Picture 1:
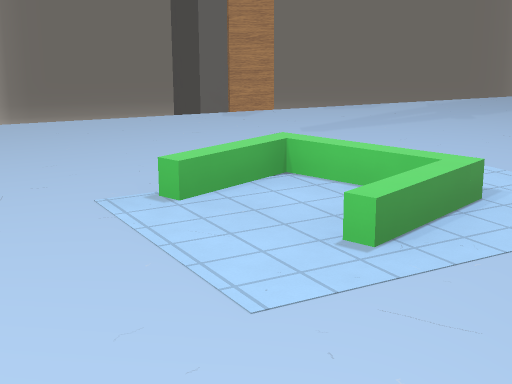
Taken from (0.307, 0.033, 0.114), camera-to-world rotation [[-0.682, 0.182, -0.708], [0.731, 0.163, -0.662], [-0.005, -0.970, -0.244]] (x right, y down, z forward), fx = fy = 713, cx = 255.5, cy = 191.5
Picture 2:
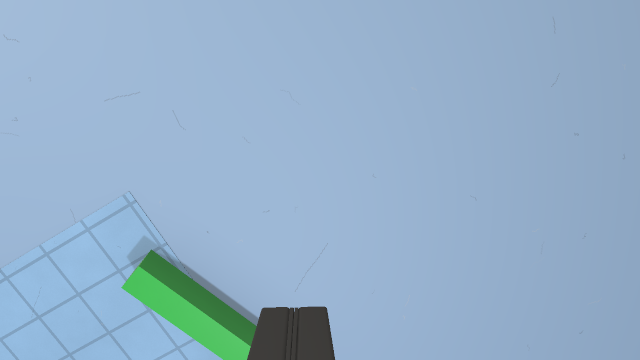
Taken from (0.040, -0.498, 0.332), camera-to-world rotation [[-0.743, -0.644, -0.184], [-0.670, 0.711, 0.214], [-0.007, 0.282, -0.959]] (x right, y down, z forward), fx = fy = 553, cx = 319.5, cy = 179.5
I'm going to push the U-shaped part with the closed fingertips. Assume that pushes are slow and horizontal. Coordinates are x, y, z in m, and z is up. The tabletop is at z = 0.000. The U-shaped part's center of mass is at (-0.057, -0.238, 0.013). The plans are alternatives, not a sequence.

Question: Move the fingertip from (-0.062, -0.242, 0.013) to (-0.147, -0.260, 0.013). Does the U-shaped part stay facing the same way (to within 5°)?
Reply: Yes

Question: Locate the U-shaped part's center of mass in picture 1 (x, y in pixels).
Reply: (335, 172)

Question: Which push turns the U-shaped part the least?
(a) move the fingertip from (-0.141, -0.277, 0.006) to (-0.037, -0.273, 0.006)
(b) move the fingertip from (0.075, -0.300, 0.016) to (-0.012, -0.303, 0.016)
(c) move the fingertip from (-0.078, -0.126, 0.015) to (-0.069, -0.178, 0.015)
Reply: (c)

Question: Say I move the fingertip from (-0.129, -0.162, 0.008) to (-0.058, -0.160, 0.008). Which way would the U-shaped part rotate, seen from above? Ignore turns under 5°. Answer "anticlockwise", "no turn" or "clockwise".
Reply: clockwise

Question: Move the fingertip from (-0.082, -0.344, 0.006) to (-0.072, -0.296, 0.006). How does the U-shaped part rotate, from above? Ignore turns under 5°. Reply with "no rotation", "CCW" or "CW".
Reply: no rotation

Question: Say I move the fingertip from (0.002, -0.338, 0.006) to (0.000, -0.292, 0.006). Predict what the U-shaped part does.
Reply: It slides, and turns counterclockwise by about 10° (seen from above).

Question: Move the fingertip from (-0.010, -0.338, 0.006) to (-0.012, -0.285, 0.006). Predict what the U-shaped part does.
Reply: It slides, and turns counterclockwise by about 15° (seen from above).

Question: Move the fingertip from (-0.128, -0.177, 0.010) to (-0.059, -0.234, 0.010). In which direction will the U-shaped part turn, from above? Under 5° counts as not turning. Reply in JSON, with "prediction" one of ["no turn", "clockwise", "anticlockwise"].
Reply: {"prediction": "clockwise"}

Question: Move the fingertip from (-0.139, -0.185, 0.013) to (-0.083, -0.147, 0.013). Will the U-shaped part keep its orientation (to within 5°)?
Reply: No

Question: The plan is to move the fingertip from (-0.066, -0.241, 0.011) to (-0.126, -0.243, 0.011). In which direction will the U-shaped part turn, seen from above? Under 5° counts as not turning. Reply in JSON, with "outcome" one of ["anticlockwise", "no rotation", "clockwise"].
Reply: {"outcome": "no rotation"}

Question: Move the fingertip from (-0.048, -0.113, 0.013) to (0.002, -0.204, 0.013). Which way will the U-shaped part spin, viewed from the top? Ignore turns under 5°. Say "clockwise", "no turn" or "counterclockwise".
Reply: clockwise
